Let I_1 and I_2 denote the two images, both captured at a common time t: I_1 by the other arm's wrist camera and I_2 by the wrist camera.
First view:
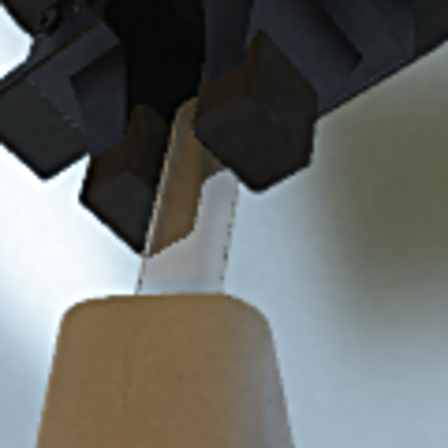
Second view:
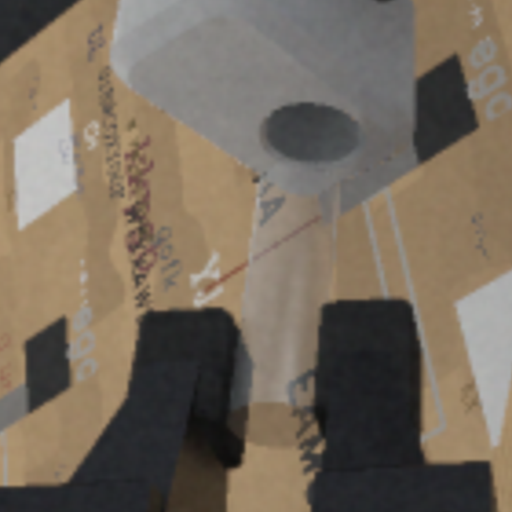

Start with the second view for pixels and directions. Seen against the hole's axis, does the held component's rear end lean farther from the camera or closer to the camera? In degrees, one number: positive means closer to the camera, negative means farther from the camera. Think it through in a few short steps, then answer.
Tip at [299, 185]
30 mm back along its center line: [278, 382]
If it were straight, that would be at [285, 392]
The difference has a component of 8.5 px closer to the camera
At about 4.1 px/mm, that's 8.5 / 4.1 = 2.1 mm
Its rear end leans asin(2.1 / 30) = 4° that way, so its tip points farther from the camera
Final answer: 4

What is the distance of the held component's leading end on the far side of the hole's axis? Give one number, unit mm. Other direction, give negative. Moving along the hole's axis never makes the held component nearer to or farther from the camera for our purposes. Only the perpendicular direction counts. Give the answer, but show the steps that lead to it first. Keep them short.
The second view: tip at [299, 185], hole at [312, 138]
The first view: tip at [176, 305], hole at [187, 347]
Let g be the gap along the axis, d the offset away from the second view's camera, and s the offset to the right in the second view
s ≈ -1.2 mm
In the second view it looks 6.1 mm out along the axis: 0.77 g + 0.64 d = 6.1
In the first view it looks -1.9 mm across the axis (right is positive): -0.88 d + 0.48 s = -1.9
Solving: g = 6.7 mm, d = 1.5 mm
Final answer: 1.5
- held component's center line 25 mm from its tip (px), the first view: [201, 176]
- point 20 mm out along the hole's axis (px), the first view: [200, 228]
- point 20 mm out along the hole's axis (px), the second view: [303, 266]
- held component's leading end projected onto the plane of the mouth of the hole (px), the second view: [302, 144]
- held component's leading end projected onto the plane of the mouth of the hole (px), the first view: [170, 347]

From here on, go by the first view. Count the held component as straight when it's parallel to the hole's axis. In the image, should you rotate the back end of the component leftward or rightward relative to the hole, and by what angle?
Leftward, 3°

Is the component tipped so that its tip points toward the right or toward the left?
Its tip points toward the left.

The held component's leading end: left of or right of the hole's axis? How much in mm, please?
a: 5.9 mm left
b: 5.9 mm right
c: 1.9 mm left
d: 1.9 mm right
c

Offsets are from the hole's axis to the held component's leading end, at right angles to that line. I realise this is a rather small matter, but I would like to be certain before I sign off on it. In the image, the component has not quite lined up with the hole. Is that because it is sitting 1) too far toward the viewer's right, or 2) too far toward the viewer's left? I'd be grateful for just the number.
2
